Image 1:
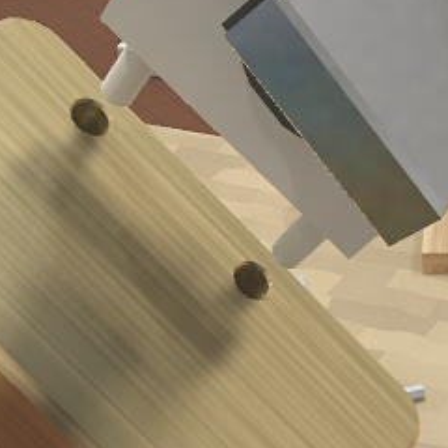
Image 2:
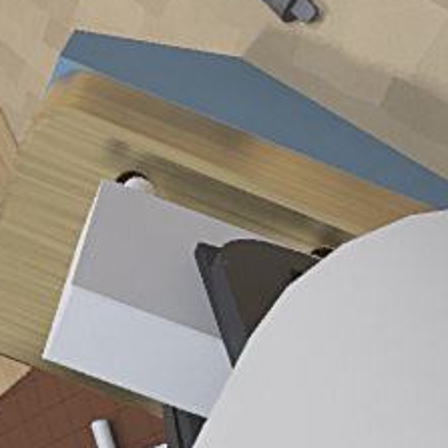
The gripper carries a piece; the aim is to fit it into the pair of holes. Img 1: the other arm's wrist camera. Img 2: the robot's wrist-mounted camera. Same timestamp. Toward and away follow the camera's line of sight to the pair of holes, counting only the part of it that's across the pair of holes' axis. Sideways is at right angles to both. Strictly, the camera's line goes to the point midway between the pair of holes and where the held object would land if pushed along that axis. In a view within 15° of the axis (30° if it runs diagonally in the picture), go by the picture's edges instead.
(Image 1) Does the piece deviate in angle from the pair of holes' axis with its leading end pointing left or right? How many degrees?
Right, 1°

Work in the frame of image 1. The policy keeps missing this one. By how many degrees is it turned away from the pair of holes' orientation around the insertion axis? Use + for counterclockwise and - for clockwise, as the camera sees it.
2°

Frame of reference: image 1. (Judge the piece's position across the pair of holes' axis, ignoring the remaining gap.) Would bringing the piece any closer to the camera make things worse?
No

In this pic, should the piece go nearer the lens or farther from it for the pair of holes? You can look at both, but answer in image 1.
Nearer

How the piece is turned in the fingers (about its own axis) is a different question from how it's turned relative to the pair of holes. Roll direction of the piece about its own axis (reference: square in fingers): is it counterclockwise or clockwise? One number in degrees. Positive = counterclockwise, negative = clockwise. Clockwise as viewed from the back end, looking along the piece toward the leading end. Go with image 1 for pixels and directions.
0

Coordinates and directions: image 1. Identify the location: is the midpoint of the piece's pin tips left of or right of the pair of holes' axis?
Right

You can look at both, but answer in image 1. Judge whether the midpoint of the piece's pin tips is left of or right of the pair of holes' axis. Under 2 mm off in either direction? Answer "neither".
neither
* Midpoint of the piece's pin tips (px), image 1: (200, 176)
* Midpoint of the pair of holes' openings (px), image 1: (173, 199)
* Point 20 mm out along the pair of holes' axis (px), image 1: (233, 130)
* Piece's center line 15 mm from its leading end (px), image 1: (246, 122)
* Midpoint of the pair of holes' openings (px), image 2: (227, 227)
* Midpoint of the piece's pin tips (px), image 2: (238, 228)
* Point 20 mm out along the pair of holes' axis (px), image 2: (232, 274)
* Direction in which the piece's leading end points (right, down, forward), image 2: [0.17, -0.46, 0.87]
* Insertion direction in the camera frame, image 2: [0.15, -0.46, 0.87]
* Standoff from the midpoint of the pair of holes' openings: 5.7 mm
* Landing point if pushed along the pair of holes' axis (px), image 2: (237, 216)
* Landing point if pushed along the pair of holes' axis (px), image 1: (184, 195)
